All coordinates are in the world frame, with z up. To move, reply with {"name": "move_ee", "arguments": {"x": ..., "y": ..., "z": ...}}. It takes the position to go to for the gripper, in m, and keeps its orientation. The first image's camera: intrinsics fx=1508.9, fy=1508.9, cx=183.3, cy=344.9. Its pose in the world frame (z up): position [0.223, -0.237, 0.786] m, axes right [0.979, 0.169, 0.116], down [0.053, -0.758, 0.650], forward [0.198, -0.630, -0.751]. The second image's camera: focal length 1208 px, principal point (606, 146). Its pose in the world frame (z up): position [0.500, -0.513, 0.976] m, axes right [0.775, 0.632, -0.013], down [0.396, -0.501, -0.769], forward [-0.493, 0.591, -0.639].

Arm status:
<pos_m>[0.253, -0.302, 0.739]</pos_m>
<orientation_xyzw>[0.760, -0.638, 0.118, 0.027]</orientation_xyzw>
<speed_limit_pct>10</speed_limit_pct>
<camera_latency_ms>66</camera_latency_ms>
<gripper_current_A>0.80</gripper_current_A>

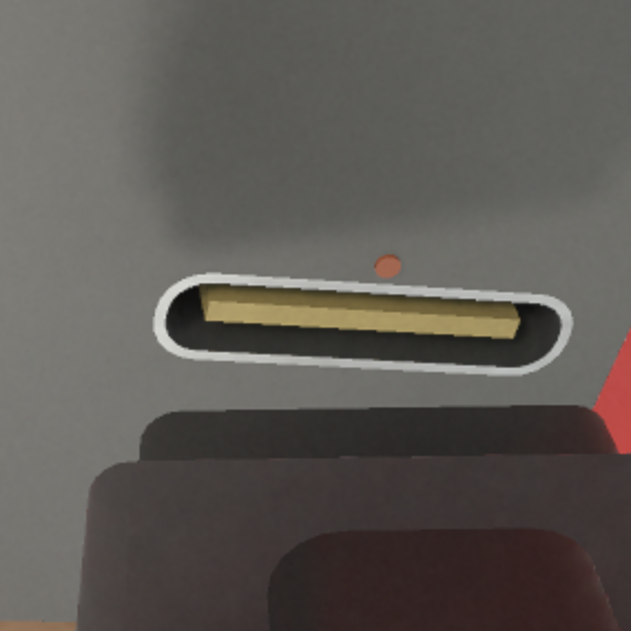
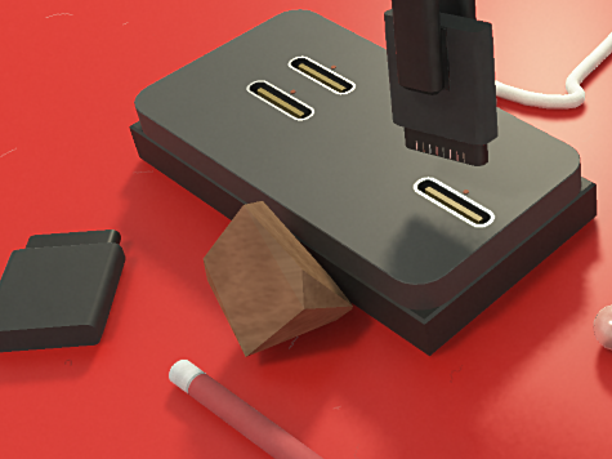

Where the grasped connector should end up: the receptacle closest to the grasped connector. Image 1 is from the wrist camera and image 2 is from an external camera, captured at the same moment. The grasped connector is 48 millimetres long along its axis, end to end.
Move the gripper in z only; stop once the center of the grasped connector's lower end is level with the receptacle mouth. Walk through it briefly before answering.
Now at [0.253, -0.302, 0.739]
Move by [0.000, 0.000, -0.017]
x: 0.253 + 0.000 = 0.253
y: -0.302 + 0.000 = -0.302
z: 0.739 - 0.017 = 0.722
Answer: {"name": "move_ee", "arguments": {"x": 0.253, "y": -0.302, "z": 0.722}}
